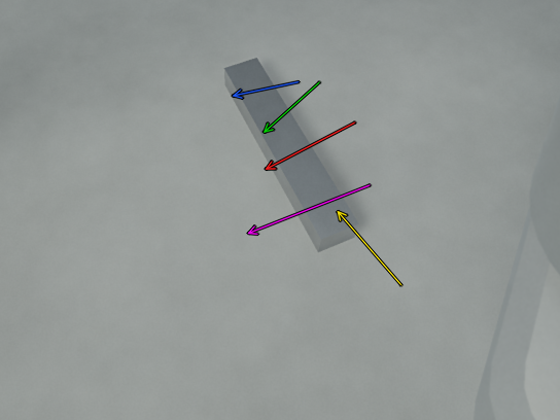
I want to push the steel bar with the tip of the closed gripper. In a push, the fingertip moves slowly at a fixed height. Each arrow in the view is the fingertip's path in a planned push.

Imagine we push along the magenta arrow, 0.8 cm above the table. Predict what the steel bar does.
It slides, and turns clockwise by about 45° (seen from above).
